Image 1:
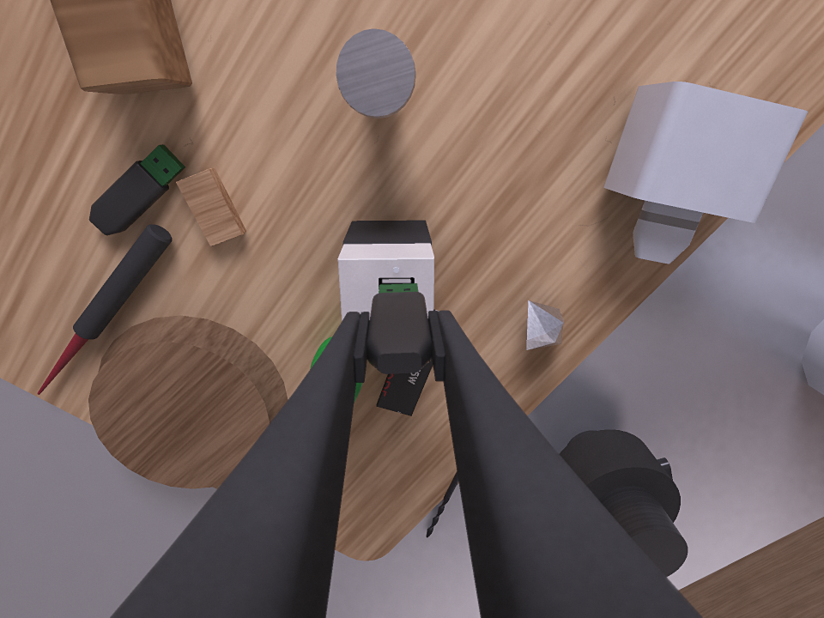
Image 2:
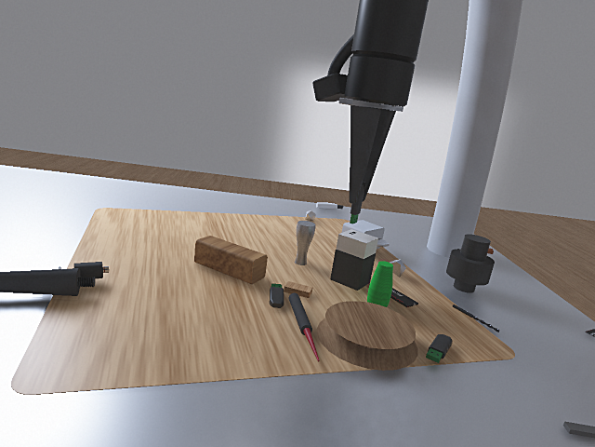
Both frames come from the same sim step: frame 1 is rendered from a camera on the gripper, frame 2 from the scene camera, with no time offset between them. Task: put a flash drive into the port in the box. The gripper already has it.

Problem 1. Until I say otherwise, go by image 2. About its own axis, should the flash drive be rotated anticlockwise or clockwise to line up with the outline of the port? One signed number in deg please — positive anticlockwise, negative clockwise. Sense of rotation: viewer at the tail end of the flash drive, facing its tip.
-2

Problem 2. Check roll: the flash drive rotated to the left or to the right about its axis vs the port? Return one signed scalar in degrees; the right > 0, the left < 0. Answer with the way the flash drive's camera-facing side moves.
+2

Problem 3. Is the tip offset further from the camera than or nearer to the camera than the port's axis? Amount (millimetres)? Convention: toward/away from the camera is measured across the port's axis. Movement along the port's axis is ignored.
further, 1.6 mm

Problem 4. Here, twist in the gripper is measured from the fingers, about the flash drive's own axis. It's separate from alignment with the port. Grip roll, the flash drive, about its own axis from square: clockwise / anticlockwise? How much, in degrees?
anticlockwise, 2 degrees
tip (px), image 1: (398, 290)
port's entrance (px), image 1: (396, 284)
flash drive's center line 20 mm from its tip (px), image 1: (399, 315)
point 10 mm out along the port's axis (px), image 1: (396, 294)
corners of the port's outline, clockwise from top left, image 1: (378, 277), (414, 277), (414, 290), (378, 290)
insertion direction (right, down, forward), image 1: [-0.03, -0.38, 0.93]
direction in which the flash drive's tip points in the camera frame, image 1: [-0.03, -0.38, 0.93]
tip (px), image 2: (353, 222)
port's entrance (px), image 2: (352, 233)
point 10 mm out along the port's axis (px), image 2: (354, 225)
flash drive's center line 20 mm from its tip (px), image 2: (356, 207)
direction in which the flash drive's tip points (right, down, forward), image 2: [-0.14, 0.95, 0.29]
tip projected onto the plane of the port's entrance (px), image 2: (351, 232)
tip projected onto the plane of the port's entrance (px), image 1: (398, 278)
